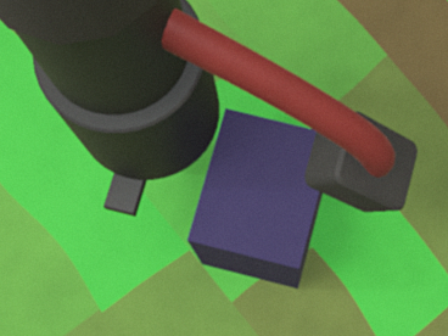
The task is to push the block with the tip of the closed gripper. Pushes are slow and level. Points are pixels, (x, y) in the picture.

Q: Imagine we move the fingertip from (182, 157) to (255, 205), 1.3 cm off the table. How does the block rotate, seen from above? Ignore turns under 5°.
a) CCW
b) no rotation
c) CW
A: b
